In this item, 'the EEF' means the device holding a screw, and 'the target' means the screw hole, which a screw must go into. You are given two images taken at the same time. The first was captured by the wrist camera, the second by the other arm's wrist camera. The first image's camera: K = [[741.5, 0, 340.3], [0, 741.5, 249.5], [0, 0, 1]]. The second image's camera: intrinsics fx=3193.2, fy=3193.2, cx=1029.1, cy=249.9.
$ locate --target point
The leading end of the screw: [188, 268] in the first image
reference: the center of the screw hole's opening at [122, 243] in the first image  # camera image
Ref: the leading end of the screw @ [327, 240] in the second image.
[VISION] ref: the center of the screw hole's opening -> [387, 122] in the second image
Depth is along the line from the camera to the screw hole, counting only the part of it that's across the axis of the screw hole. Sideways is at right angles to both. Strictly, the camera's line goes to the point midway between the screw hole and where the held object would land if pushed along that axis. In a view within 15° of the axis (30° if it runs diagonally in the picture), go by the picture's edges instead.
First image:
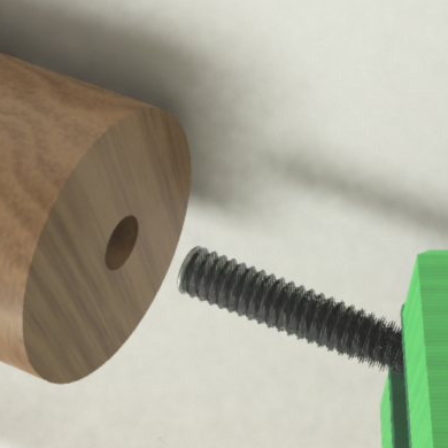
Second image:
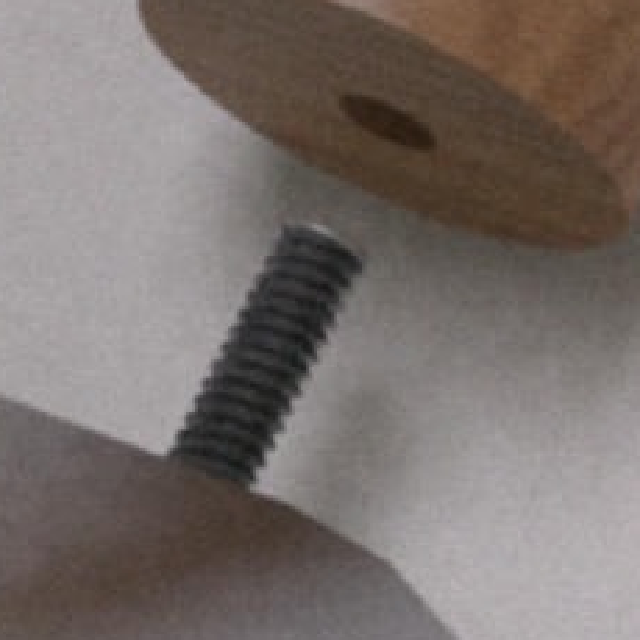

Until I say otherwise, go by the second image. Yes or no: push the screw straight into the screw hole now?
Yes. It's lined up and straight, so push it straight in.
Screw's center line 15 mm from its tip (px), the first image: [308, 315]
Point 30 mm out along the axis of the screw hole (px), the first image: [361, 335]
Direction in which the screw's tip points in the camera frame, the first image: [-0.93, -0.34, 0.16]
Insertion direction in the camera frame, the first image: [-0.93, -0.34, 0.17]
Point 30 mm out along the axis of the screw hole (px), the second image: [175, 545]
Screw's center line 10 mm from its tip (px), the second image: [256, 380]
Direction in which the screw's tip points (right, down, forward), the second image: [0.36, -0.86, 0.35]
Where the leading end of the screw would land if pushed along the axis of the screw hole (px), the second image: [386, 122]
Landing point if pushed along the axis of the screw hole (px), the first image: [122, 243]
